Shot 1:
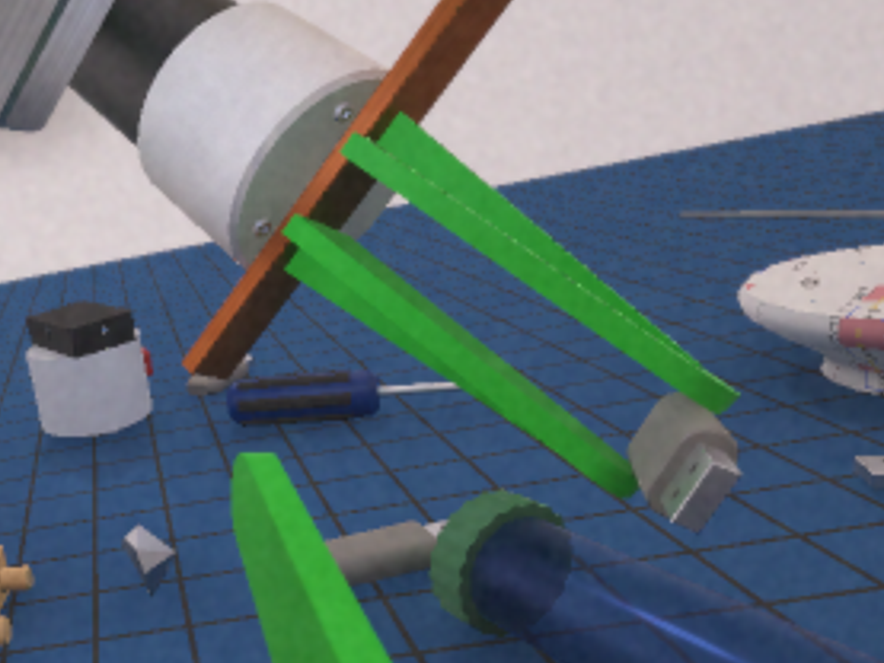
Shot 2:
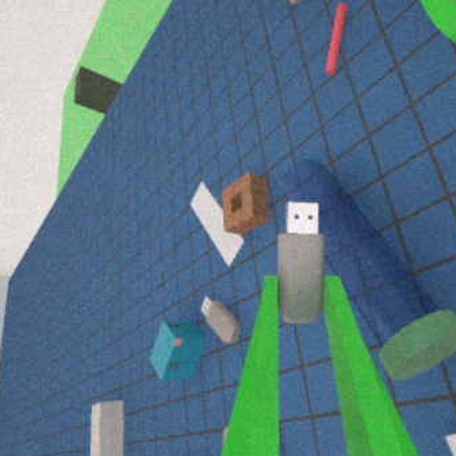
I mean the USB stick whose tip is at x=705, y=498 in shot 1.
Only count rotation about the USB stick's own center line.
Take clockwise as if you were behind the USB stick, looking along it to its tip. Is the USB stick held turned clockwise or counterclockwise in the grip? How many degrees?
12° clockwise
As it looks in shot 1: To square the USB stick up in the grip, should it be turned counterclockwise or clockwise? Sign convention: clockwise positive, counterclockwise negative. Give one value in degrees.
12
